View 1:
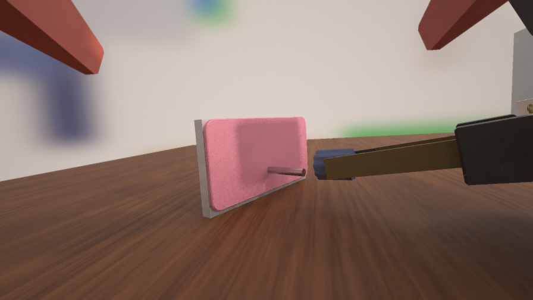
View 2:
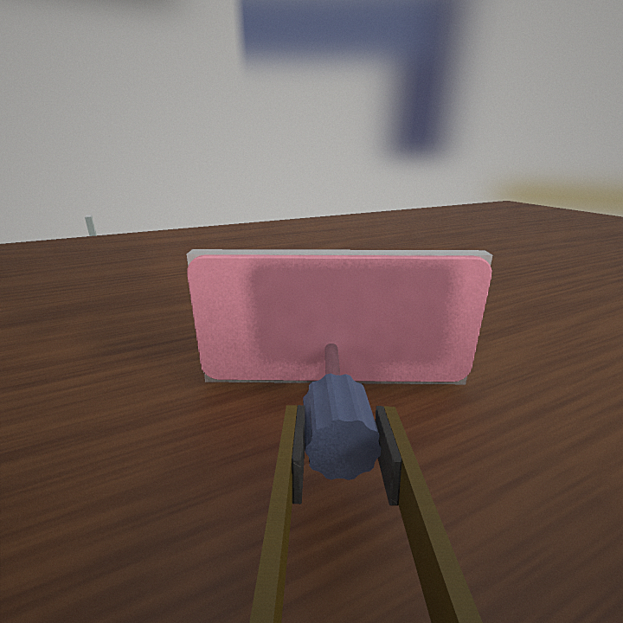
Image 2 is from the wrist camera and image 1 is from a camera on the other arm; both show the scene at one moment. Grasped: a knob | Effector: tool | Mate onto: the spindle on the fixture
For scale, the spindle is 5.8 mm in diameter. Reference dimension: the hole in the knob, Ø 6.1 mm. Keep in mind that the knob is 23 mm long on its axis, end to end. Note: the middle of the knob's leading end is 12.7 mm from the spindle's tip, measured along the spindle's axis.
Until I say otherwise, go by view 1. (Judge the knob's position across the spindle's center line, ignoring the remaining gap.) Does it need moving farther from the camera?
Yes.
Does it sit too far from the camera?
No.
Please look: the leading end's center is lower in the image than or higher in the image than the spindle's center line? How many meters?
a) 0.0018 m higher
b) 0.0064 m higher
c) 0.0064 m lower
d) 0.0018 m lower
b
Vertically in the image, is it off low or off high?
High
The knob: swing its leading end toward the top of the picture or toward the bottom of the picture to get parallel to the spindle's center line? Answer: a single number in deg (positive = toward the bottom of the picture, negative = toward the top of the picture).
-4
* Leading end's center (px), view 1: (319, 164)
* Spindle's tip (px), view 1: (303, 172)
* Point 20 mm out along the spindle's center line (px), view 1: (329, 174)
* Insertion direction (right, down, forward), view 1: [-0.79, -0.01, 0.62]
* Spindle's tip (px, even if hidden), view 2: (334, 393)
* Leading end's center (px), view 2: (335, 400)
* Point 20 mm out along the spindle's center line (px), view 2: (336, 432)
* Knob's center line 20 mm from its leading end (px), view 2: (342, 443)
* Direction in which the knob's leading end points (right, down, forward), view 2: [-0.04, -0.36, 0.93]
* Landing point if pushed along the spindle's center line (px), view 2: (333, 378)
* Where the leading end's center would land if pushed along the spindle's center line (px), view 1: (303, 163)
